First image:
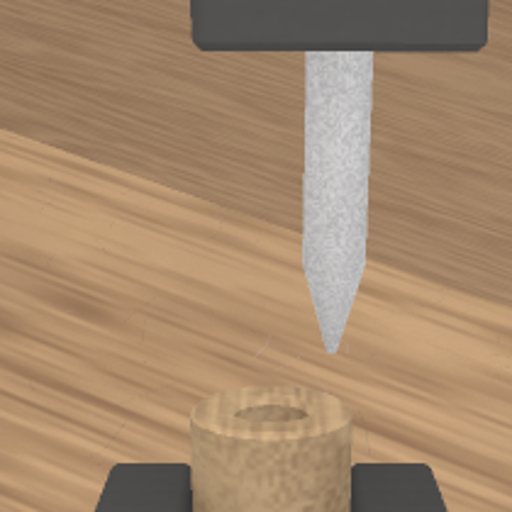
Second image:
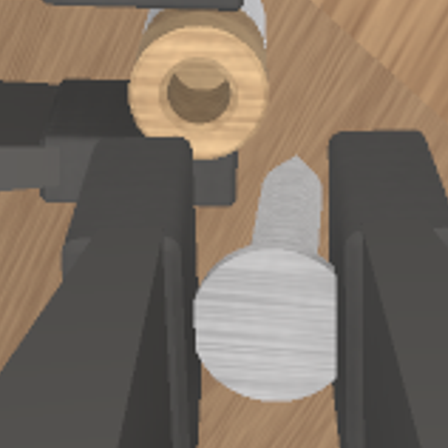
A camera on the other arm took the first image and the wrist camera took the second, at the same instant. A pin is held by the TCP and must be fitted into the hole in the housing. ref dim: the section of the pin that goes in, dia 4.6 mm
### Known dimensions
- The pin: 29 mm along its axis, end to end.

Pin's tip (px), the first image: (331, 352)
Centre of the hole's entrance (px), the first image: (271, 407)
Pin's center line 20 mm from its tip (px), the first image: (339, 77)
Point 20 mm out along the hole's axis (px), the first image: (271, 109)
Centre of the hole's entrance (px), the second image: (198, 95)
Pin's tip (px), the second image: (296, 160)
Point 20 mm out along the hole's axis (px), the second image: (188, 187)
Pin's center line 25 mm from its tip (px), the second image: (277, 299)
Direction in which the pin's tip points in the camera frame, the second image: [0.04, -0.29, 0.96]
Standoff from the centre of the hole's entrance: 1.8 mm
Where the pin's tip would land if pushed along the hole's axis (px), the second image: (295, 152)
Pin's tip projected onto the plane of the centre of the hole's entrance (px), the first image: (331, 375)
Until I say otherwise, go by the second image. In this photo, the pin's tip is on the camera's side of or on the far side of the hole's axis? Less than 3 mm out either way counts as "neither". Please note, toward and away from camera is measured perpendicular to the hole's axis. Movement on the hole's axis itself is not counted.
Far side
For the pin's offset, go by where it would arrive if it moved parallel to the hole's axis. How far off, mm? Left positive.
-7.8 mm
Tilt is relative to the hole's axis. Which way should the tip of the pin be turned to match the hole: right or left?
Left
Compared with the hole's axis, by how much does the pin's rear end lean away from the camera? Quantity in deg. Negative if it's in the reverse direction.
0
